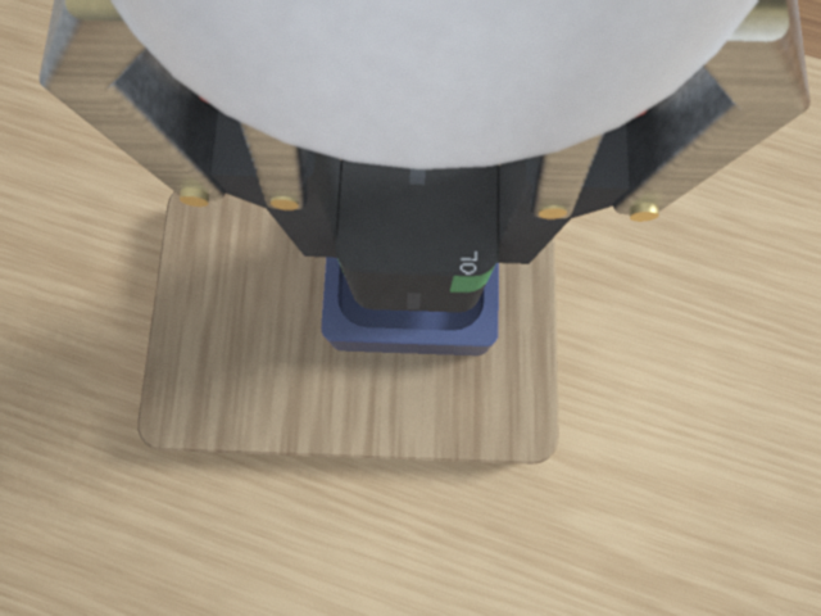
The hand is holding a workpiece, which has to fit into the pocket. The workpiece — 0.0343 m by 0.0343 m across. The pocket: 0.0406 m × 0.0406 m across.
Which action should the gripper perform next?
It's lined up and straight, so push it straight in.
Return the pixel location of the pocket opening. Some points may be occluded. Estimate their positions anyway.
[412, 258]
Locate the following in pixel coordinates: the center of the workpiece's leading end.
[417, 250]
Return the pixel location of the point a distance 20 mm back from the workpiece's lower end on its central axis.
[418, 223]
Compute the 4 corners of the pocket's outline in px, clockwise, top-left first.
[344, 188], [485, 193], [484, 331], [335, 326]
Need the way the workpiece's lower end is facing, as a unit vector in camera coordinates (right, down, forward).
[0.00, 0.22, 0.98]
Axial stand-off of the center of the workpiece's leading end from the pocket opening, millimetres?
4.9 mm
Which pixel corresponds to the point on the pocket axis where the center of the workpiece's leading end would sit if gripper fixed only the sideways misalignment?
[412, 252]
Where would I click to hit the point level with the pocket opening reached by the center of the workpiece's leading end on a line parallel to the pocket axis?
[417, 255]
